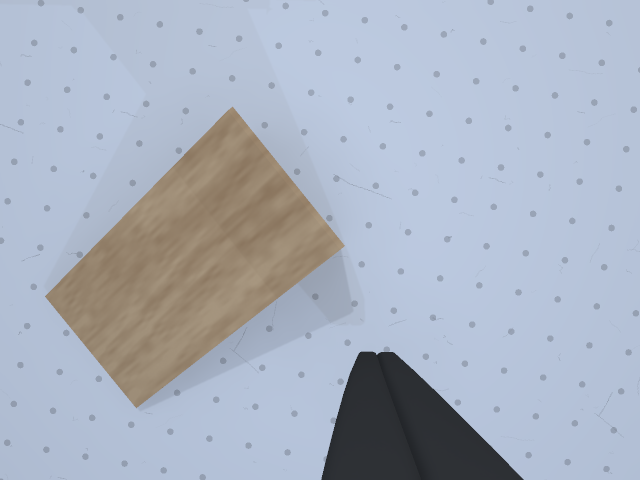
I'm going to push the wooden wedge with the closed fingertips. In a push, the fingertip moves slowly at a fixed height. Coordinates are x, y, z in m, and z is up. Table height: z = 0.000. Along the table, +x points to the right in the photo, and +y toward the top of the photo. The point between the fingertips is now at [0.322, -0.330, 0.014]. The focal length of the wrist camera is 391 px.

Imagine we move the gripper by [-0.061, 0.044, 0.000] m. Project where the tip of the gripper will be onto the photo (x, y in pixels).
[215, 248]

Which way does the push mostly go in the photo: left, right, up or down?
left

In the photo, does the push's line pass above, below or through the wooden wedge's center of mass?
Through it

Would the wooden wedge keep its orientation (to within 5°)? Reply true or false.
true

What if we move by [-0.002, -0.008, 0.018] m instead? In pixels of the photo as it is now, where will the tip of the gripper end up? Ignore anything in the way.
[379, 406]

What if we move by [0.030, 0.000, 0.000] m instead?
[454, 364]
